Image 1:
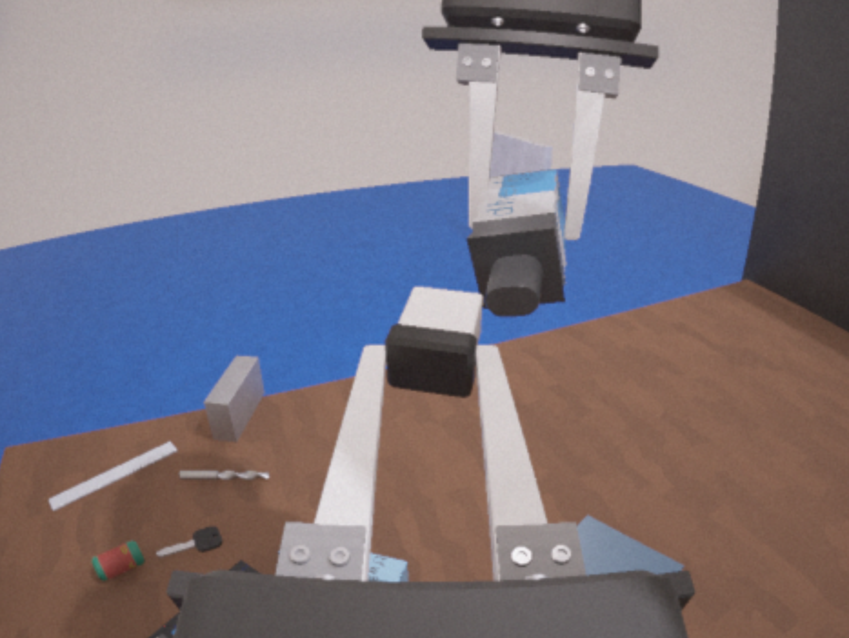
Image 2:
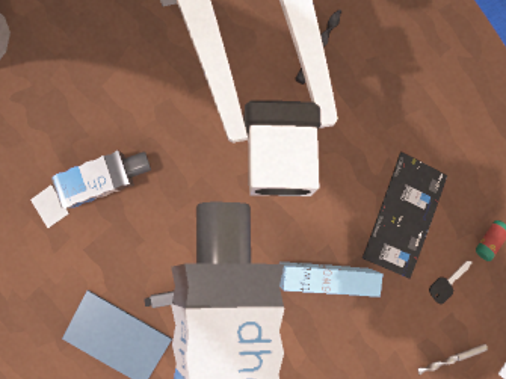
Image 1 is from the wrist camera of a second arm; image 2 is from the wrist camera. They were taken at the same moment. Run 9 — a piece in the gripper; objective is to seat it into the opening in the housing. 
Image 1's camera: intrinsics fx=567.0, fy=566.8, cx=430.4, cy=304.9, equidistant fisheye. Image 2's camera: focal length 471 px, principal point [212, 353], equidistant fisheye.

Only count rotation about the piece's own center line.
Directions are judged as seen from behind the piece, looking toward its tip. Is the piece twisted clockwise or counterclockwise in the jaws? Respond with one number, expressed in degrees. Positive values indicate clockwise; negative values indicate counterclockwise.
14
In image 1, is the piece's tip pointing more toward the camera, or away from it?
toward
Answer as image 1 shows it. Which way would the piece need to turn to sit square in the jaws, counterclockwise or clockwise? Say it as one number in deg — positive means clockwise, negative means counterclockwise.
14
